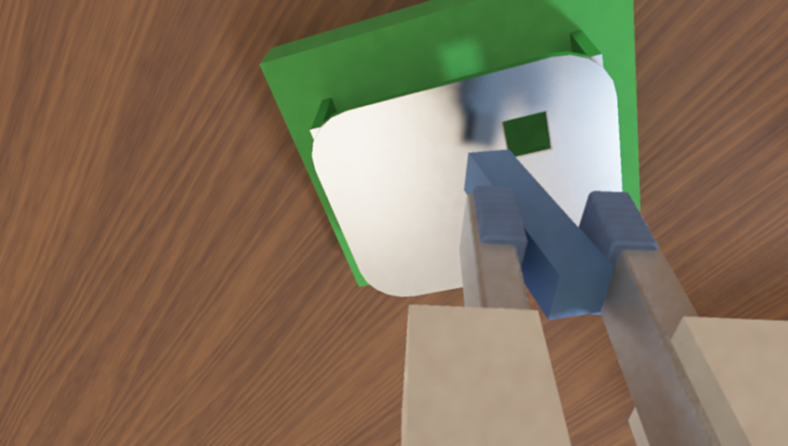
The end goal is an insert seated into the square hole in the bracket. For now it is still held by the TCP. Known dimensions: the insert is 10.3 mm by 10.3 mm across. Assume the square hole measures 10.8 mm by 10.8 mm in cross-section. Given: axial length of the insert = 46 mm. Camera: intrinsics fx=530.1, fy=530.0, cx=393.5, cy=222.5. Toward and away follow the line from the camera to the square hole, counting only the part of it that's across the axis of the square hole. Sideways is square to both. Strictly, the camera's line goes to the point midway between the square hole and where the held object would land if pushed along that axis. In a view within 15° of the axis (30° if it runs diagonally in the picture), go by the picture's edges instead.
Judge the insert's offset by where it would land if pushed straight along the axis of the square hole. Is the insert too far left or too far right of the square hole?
left
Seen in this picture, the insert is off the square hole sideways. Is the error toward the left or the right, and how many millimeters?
Toward the left, 11.8 mm
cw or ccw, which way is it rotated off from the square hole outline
cw
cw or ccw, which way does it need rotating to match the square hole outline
ccw
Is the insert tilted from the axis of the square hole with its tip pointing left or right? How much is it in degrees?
left, 15°
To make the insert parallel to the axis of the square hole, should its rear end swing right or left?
left
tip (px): [485, 169]
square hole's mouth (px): [527, 136]
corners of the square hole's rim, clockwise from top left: [502, 122], [546, 111], [551, 149], [509, 159]
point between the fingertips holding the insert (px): [542, 224]
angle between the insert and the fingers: 15°
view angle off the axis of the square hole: 29°
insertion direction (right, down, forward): [0.04, -0.59, 0.81]
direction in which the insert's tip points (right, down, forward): [-0.22, -0.55, 0.80]
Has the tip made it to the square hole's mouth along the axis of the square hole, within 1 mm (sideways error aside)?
no
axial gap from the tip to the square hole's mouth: 10.9 mm
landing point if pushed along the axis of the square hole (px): [481, 148]
